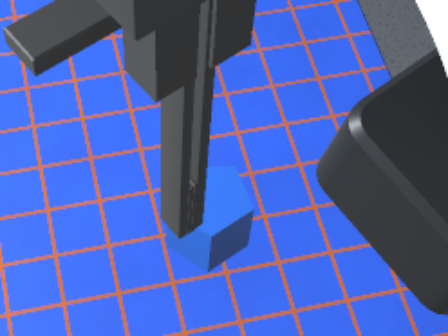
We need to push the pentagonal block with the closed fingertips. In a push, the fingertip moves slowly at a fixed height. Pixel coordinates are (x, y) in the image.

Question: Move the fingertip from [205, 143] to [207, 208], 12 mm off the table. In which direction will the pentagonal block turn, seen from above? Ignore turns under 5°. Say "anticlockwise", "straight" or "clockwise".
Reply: straight

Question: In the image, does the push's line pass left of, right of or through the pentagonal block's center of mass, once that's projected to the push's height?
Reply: Through it
